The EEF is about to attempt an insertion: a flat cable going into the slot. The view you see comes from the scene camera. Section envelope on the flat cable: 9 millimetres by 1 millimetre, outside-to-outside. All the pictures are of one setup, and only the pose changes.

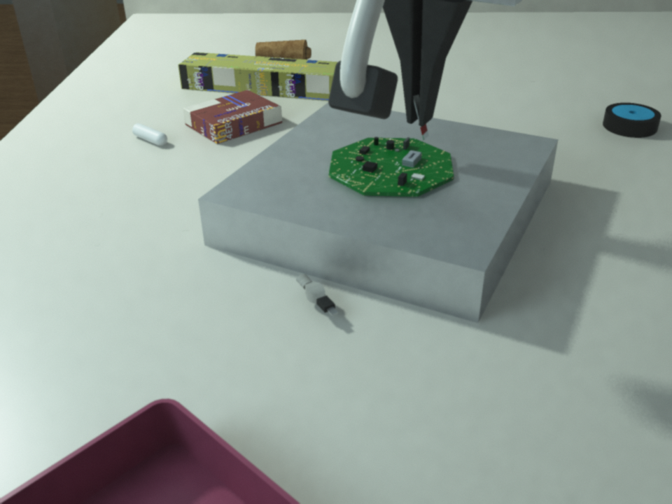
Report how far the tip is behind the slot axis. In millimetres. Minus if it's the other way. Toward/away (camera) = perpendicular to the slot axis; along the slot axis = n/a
7.1

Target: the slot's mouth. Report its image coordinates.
(412, 155)

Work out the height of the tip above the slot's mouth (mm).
11.3 mm

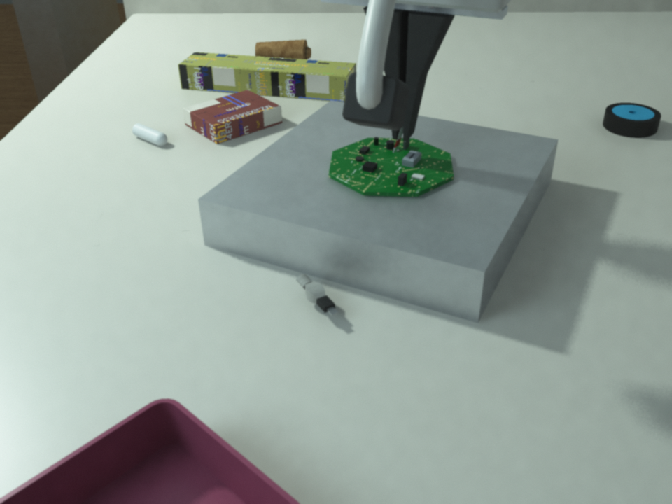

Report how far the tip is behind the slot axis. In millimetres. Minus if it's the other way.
4.5

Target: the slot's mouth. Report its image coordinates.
(412, 155)

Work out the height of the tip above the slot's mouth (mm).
1.2 mm

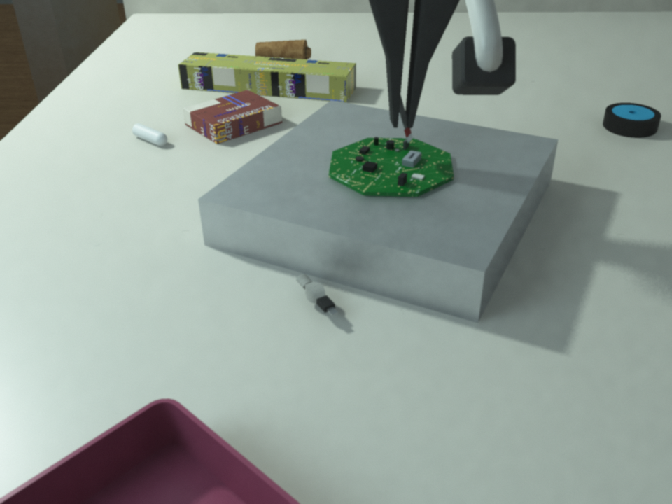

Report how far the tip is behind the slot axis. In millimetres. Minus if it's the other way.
0.7

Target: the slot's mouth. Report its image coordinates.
(412, 155)

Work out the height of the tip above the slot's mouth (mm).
11.7 mm

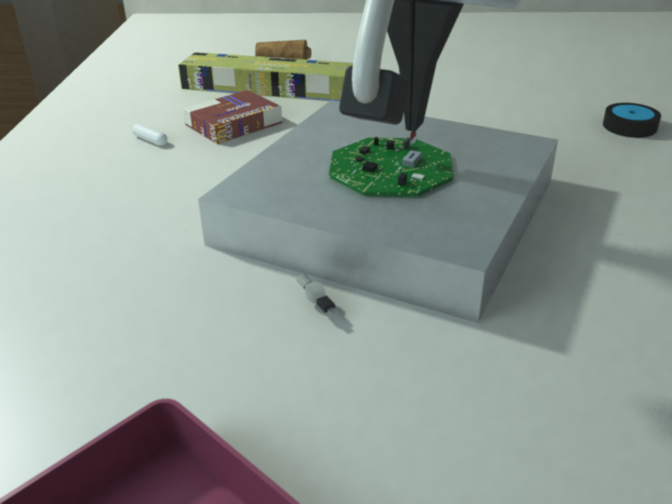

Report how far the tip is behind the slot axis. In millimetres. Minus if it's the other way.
0.0

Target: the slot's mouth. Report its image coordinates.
(412, 155)

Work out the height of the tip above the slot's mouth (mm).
9.9 mm

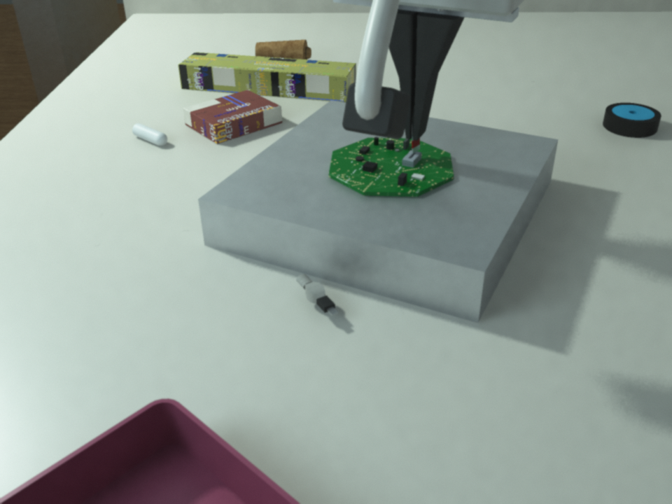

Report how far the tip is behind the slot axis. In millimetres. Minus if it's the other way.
6.7

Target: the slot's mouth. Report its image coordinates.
(412, 155)

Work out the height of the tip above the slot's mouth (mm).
0.2 mm

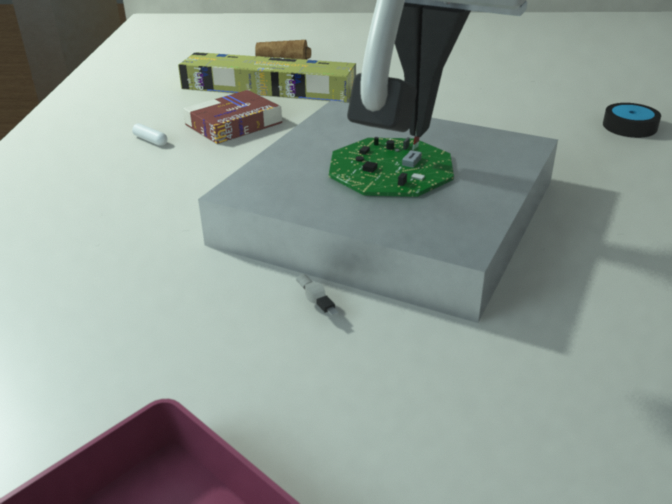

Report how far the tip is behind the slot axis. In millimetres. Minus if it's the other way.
-0.2

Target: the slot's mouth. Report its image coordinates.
(412, 155)

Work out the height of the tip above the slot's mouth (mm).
6.3 mm

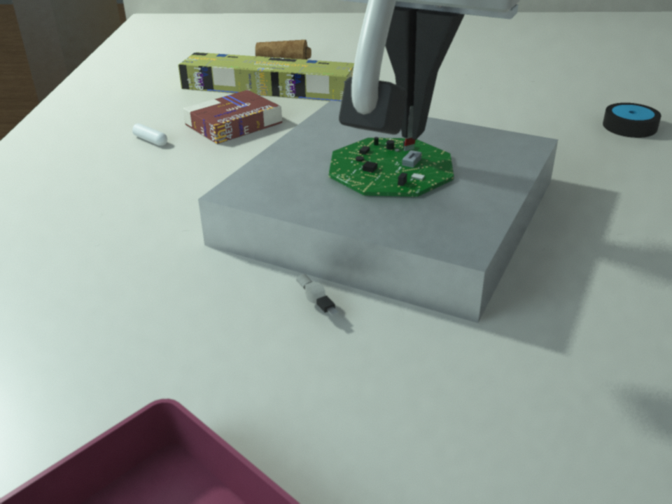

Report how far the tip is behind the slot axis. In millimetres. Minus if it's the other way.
3.6

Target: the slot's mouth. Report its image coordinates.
(412, 155)

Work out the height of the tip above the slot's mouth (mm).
2.9 mm

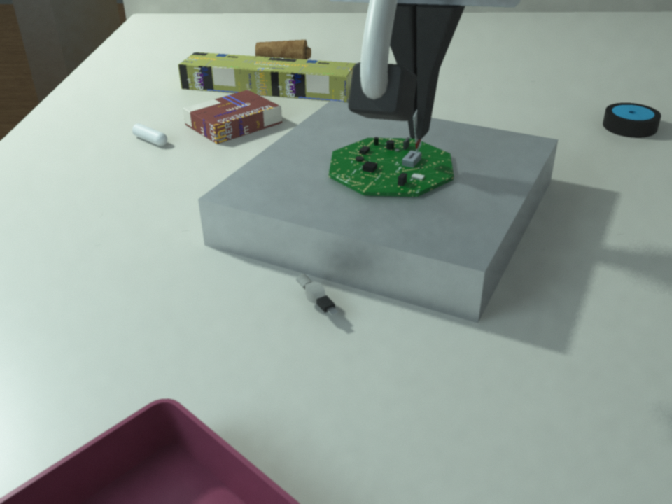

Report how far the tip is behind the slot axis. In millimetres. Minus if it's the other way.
-1.4

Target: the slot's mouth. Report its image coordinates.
(412, 155)

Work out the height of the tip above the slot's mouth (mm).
6.5 mm
